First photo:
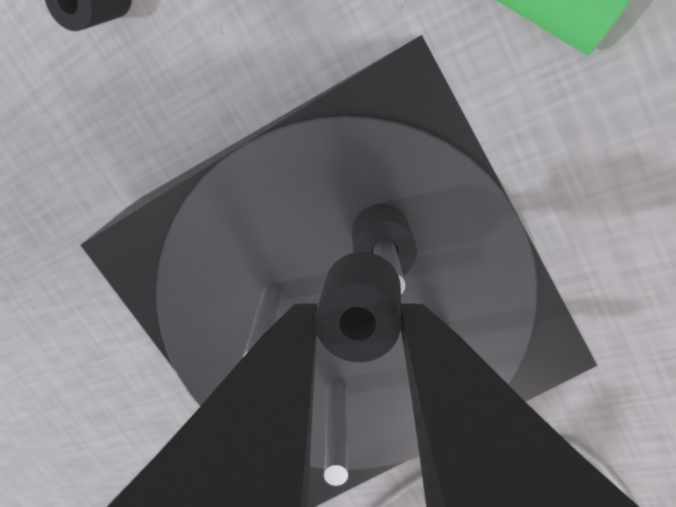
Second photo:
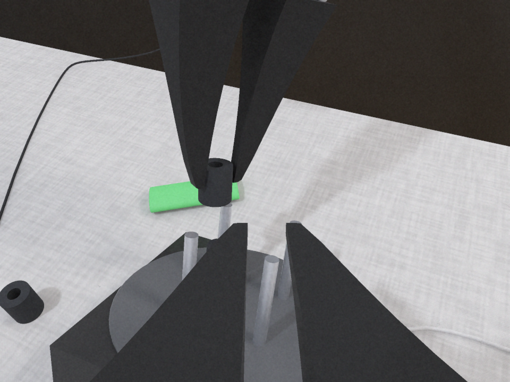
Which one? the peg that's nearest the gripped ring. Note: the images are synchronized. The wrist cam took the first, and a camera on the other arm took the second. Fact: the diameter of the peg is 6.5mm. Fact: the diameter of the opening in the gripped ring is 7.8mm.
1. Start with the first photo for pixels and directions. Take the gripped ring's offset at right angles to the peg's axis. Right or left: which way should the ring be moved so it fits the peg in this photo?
right
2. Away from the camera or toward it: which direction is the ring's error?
Toward the camera.
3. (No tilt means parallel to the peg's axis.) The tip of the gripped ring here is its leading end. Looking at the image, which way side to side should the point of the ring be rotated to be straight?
Left
